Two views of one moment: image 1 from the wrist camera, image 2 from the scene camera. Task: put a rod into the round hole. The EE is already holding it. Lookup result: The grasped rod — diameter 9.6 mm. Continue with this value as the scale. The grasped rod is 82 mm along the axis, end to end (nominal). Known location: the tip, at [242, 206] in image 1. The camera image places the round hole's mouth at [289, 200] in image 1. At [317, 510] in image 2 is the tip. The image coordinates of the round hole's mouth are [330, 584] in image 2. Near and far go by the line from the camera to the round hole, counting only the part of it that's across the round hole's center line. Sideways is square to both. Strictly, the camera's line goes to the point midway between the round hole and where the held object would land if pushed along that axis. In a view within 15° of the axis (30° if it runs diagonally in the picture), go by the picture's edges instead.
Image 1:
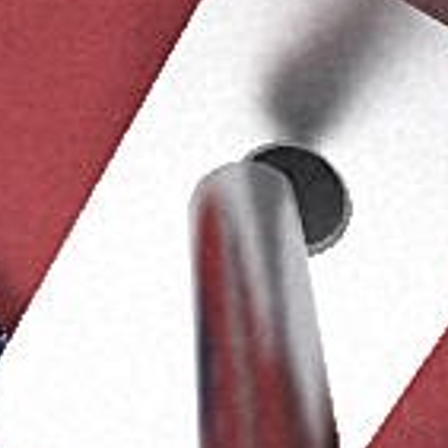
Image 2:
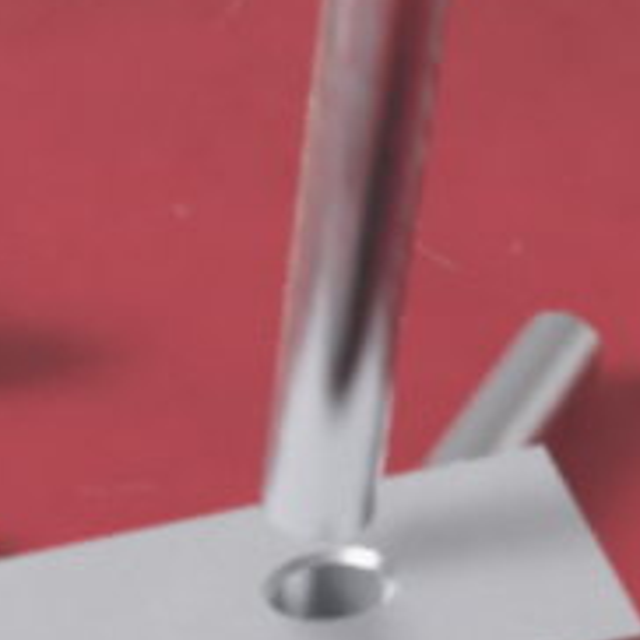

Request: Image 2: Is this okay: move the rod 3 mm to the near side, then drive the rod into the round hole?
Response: Not yet. Swing the rod's back end 11.2 deg left and 14.0 deg to the far side, pivoting on its tip. Then make that move, and slide it straight in.
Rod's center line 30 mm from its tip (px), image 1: [264, 409]
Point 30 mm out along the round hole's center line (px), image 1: [193, 393]
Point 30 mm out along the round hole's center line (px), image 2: [286, 270]
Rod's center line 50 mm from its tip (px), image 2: [381, 37]
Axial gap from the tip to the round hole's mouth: 5 mm
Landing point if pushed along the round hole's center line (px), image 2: [325, 564]
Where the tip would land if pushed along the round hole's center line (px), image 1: [257, 178]
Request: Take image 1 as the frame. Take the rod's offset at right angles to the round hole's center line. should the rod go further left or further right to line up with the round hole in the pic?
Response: further right
